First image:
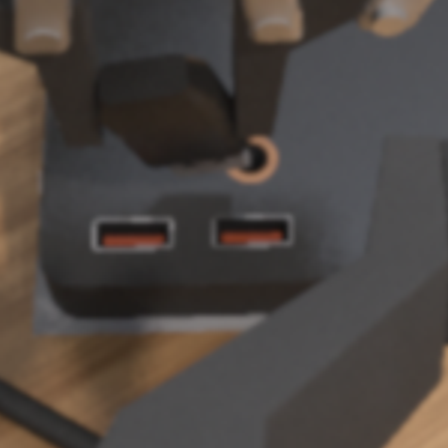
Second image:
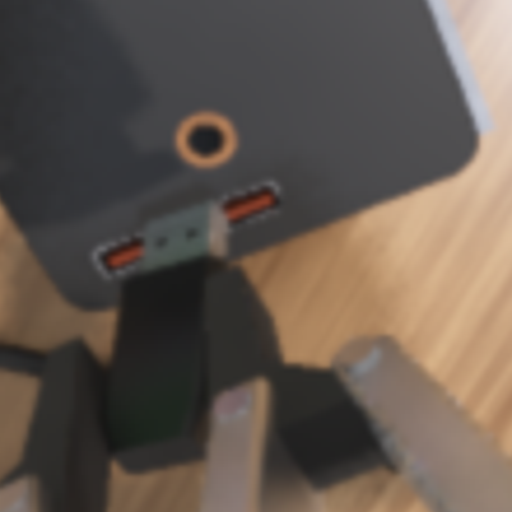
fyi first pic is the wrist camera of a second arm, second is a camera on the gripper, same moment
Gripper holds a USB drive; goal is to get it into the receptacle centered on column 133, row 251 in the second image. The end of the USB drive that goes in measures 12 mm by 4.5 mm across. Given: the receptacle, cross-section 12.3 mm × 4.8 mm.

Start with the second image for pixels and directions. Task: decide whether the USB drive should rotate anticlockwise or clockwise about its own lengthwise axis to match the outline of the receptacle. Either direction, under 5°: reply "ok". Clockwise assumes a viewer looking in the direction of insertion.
ok
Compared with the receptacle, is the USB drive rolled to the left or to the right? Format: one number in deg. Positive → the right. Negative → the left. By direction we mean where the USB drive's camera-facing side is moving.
-3
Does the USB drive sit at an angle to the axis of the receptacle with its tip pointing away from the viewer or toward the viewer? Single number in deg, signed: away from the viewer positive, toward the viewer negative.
-16
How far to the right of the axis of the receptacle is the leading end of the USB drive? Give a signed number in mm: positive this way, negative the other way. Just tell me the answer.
8.1
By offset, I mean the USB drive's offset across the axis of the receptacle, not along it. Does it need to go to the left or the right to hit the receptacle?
left
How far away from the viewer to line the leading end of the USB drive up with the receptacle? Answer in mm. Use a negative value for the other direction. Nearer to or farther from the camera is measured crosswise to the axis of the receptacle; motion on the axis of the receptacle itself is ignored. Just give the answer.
13.5
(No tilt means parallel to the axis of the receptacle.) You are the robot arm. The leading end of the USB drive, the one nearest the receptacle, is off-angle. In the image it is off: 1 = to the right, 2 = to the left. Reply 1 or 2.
1
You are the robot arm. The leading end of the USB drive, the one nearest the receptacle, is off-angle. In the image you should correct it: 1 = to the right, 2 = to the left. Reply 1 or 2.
2
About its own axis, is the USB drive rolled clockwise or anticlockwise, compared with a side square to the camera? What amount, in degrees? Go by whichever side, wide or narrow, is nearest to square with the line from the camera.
anticlockwise, 34°
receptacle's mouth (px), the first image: (132, 234)
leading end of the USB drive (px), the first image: (212, 159)
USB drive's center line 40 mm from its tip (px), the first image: (146, 83)
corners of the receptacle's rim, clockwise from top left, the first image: (95, 221), (170, 219), (170, 246), (94, 248)
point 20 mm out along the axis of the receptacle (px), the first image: (120, 177)
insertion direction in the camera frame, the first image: [0.01, 0.46, 0.89]
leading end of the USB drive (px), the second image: (187, 220)
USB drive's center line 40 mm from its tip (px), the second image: (160, 442)
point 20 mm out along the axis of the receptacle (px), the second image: (126, 322)
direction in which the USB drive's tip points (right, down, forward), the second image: [0.09, -0.76, 0.64]
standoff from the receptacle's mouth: 11.0 mm
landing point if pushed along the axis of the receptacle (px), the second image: (188, 183)
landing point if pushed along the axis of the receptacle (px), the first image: (216, 190)
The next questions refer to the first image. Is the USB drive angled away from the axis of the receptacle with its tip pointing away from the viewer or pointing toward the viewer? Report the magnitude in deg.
away, 11°
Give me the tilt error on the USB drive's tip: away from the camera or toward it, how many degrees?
Away from the camera, 11°
